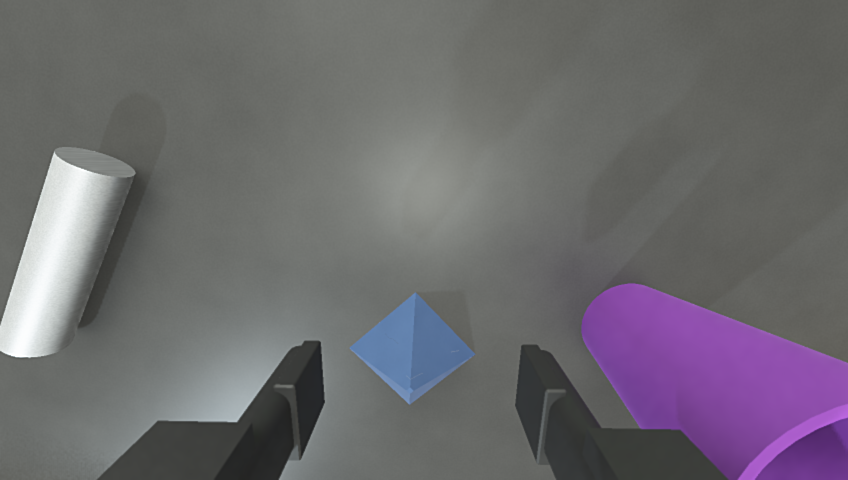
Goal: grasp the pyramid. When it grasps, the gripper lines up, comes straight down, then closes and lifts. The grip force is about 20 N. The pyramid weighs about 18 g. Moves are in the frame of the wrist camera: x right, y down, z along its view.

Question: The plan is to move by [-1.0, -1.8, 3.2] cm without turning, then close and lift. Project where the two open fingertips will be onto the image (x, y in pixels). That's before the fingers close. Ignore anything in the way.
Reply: [325, 302] and [475, 305]

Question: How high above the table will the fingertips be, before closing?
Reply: 0.9 cm

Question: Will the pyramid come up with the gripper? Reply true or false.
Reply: false

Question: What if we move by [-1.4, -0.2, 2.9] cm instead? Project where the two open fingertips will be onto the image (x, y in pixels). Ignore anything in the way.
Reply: [312, 339] and [466, 342]

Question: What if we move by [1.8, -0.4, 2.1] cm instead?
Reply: [382, 341] and [545, 344]

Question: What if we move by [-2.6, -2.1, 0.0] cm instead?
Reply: [249, 312] and [444, 316]

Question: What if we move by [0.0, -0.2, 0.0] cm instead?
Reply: [323, 365] and [517, 369]

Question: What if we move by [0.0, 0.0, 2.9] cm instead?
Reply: [344, 344] and [497, 347]

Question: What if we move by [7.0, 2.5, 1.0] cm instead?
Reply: [516, 428] and [694, 431]

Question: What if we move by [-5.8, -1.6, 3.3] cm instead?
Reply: [218, 307] and [368, 309]
